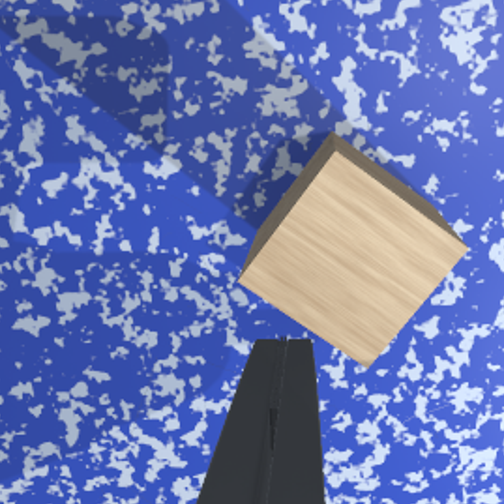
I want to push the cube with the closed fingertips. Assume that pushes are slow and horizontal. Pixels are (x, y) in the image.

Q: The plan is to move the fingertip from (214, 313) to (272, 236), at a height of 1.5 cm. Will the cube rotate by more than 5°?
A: Yes.
